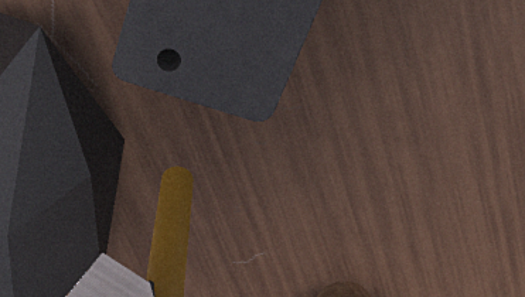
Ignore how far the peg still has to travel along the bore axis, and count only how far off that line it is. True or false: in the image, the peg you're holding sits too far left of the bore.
False

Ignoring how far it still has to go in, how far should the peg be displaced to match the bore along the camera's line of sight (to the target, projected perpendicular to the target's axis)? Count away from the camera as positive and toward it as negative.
+4.0 mm
